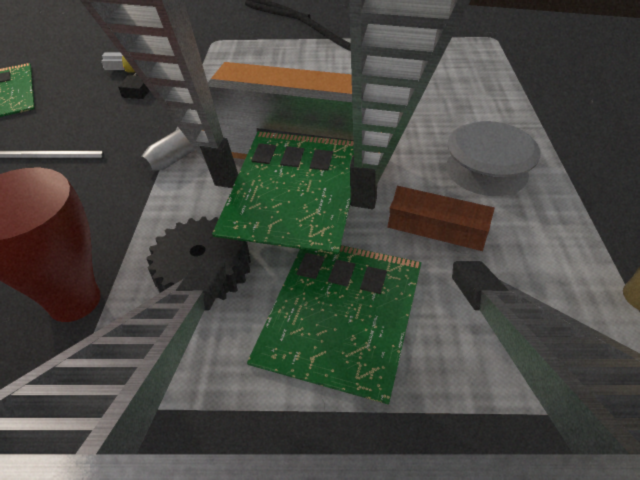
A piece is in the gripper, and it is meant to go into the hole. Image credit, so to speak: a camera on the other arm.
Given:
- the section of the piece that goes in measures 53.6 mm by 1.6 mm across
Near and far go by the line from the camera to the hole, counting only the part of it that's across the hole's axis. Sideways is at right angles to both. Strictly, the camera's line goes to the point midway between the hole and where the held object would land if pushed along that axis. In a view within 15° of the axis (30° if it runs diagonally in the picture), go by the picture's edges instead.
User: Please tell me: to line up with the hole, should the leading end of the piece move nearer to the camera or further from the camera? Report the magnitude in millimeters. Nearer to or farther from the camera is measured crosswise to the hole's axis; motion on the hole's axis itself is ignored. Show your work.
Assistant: Leading end at (310, 137), hole at (310, 138)
Gap along the axis ≈ 1.2 mm
Pushed straight in, it lands at (310, 136)
Its miss has a component of 1.9 px nearer to the camera
Scale that way ≈ 1.63 px/mm
Offset = 1.9 / 1.63 = 1.2 mm
=> 1.2 mm further
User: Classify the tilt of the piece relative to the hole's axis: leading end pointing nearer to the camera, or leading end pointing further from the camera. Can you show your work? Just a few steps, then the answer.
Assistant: If it were straight, the piece would be seen about 37° from end-on
It's seen about 42° from end-on
Its rear end leans 42 - 37 = 5° further from the camera, so its leading end points nearer to the camera
=> Nearer
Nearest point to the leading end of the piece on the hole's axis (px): (309, 139)
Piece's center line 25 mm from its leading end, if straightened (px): (296, 168)
